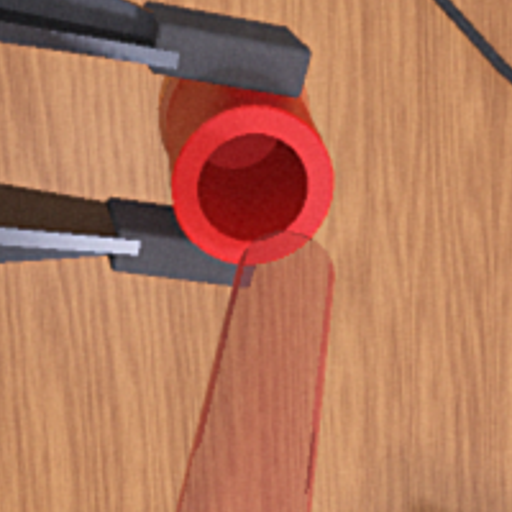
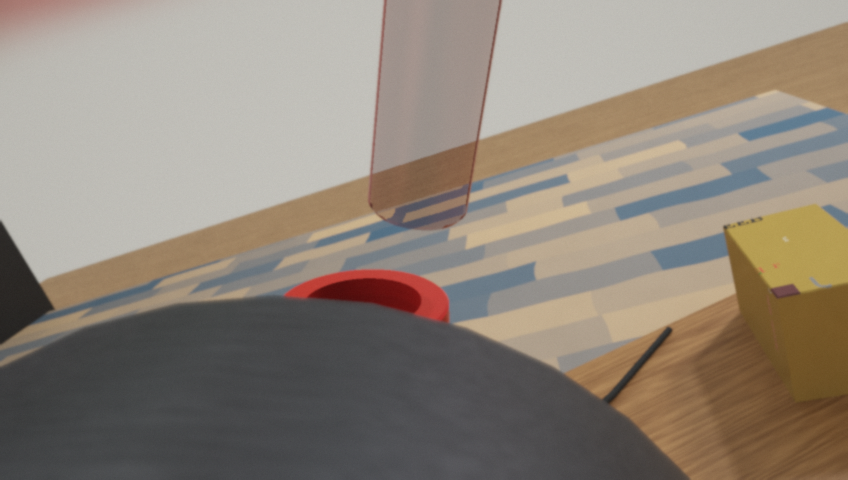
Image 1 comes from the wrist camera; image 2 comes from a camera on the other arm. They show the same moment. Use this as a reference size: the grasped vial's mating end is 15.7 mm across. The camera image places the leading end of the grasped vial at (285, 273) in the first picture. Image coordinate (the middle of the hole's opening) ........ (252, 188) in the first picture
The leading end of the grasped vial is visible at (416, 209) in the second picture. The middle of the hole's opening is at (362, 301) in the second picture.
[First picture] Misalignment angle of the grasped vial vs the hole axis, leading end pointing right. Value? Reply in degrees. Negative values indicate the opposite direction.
12
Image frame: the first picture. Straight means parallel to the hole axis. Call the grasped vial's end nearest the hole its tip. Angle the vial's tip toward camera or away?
away
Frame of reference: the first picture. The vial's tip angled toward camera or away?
toward
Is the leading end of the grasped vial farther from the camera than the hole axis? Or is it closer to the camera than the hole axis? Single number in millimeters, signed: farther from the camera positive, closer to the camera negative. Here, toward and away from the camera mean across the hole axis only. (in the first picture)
10.8
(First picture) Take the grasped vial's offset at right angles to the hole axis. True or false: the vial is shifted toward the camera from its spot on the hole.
False
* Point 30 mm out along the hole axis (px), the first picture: (270, 254)
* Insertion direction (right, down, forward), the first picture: [-0.02, -0.50, 0.86]
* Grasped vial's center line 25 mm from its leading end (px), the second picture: (437, 47)
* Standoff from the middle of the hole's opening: 12.8 mm
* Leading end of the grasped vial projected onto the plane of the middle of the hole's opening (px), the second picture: (418, 283)
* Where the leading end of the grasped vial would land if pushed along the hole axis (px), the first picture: (277, 245)
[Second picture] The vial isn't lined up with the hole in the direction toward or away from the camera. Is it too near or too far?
Too far
